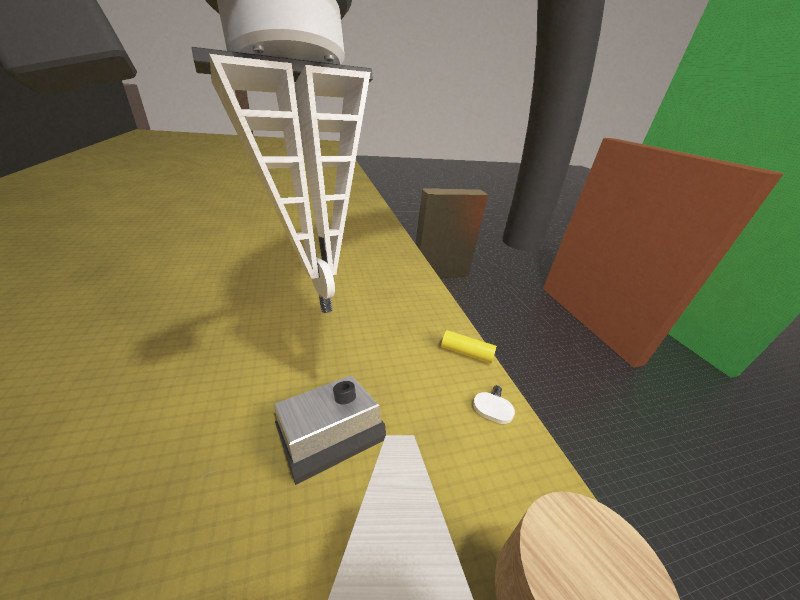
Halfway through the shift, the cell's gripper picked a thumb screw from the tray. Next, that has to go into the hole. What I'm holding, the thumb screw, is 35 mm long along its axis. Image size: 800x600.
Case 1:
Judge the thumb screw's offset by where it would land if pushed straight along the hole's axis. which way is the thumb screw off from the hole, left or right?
left
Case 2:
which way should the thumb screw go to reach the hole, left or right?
right
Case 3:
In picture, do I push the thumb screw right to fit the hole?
Yes
